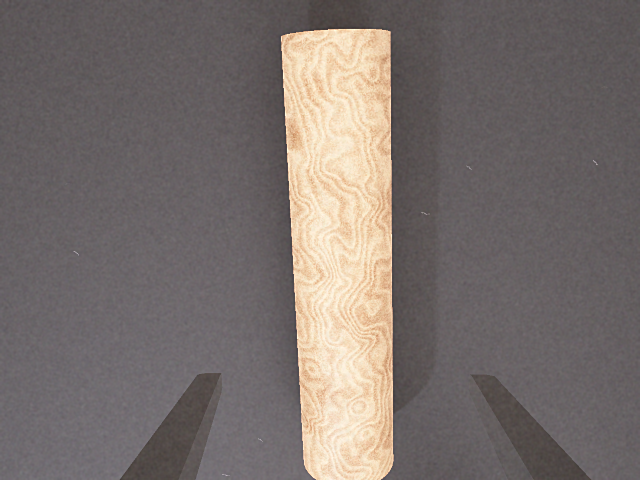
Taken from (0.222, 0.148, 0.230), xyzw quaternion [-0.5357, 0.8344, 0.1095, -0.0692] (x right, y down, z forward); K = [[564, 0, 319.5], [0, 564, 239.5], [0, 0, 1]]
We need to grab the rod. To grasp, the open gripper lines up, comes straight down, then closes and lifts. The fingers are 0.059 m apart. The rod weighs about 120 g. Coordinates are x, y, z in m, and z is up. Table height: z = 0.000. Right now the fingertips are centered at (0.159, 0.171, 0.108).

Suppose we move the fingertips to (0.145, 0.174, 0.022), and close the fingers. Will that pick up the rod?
Yes

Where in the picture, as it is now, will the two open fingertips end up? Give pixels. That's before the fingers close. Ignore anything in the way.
(267, 303) and (417, 303)

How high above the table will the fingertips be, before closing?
0.022 m

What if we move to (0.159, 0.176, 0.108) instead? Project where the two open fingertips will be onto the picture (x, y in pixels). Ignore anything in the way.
(200, 389) and (447, 390)

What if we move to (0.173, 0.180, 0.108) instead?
(156, 345) and (408, 346)

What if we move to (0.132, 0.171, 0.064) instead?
(282, 380) and (464, 381)

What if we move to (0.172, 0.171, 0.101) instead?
(202, 320) and (442, 322)

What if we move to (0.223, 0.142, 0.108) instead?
(204, 72) and (489, 74)

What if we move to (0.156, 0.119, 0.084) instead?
(412, 272) and (630, 273)
